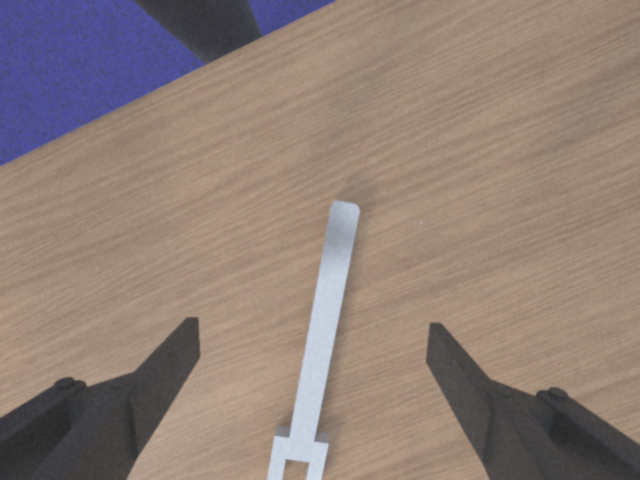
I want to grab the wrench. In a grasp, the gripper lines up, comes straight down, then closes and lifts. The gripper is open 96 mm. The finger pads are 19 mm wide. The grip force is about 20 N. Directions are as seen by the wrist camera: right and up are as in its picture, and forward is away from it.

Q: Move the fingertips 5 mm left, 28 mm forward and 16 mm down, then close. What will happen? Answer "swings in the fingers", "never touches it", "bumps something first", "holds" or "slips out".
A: never touches it

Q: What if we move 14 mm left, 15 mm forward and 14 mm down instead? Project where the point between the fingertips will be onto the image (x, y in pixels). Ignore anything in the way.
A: (284, 362)

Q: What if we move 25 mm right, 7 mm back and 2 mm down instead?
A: (376, 349)
